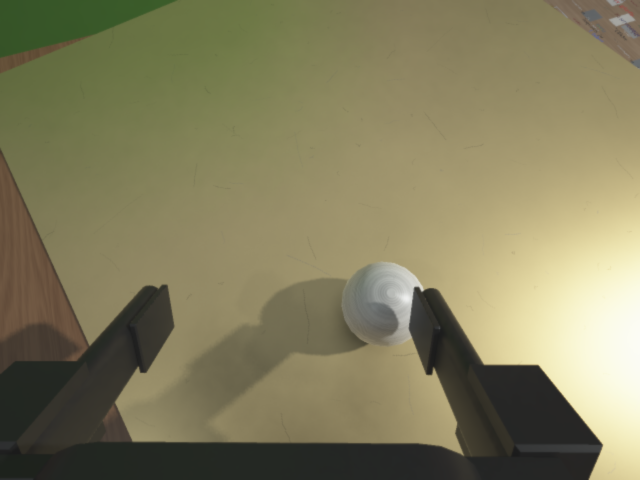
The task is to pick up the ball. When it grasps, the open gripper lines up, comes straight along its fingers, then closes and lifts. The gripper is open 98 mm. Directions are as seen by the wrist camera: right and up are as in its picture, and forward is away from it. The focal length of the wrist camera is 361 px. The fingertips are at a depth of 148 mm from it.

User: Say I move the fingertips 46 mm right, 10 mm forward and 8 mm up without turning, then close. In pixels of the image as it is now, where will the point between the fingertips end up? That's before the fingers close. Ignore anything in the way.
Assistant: (397, 283)

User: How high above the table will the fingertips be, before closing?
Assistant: 44 mm

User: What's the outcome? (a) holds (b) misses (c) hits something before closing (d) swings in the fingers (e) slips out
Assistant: e

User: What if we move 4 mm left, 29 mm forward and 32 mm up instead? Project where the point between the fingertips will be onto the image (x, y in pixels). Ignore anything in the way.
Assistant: (287, 230)

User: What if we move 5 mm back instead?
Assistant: (290, 309)

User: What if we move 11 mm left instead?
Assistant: (263, 306)

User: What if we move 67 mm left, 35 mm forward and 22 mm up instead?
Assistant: (164, 251)
